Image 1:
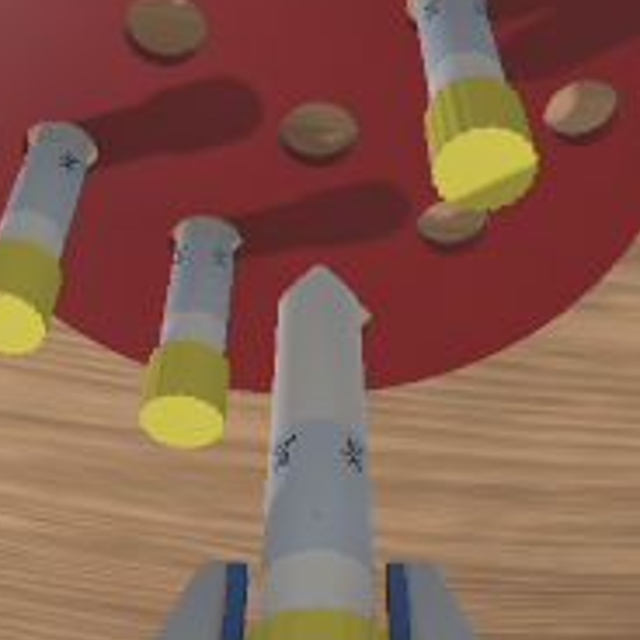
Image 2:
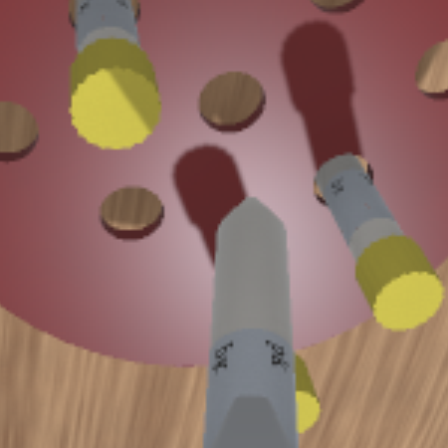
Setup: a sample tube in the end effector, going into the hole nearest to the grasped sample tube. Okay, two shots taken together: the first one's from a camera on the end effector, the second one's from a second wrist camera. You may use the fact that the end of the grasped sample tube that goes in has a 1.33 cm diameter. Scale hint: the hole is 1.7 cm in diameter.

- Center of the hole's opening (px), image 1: [318, 136]
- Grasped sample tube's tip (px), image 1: [319, 273]
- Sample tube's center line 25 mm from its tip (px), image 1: [318, 359]
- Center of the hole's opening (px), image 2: [232, 102]
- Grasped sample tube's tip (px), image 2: [251, 203]
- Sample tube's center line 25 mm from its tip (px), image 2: [251, 277]
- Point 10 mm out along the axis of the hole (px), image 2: [239, 120]
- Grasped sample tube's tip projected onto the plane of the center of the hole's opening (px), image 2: [215, 102]
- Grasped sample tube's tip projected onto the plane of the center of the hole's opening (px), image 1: [319, 119]

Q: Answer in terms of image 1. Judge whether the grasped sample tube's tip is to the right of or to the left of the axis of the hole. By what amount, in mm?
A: 0.2 mm right

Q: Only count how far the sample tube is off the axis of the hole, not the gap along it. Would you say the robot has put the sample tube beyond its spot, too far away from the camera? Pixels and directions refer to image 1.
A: No

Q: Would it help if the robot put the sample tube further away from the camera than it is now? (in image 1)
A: Yes

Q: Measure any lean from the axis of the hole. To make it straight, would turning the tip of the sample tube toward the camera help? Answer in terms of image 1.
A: Yes

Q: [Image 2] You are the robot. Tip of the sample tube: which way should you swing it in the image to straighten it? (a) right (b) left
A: b

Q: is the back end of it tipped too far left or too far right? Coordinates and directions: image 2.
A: left
